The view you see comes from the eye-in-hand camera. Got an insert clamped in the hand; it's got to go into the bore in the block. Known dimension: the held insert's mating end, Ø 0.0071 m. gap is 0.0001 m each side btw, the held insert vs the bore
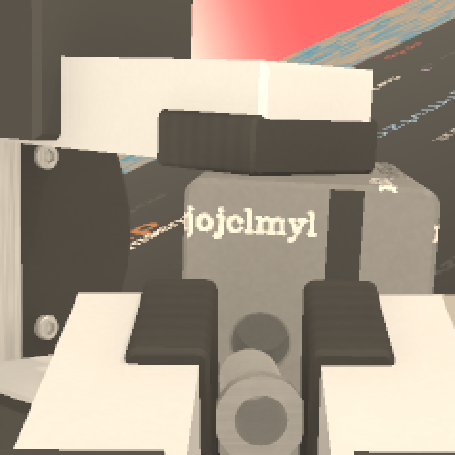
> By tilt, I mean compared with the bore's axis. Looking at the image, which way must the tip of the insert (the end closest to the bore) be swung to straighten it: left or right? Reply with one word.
right

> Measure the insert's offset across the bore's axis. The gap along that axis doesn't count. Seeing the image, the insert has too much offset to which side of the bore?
The left

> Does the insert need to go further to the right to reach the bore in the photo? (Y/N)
Y

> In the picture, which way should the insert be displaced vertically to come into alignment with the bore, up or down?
Up

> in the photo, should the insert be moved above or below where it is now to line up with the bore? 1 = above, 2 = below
1

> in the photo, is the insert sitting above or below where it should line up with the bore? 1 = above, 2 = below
2
